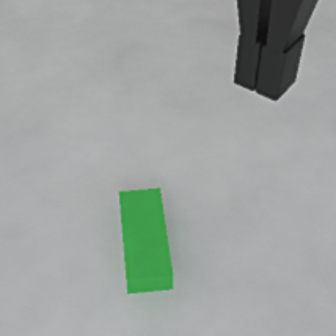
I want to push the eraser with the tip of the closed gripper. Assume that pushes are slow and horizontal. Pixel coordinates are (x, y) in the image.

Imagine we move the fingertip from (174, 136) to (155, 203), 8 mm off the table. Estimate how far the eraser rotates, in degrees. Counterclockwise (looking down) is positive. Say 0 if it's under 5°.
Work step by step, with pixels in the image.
In the image, it goes mostly down.
The center of mass is at (144, 238).
The push's line passes through the center of mass.
Pushing down, through the center of mass, slides it with almost no turn.
Answer: 0
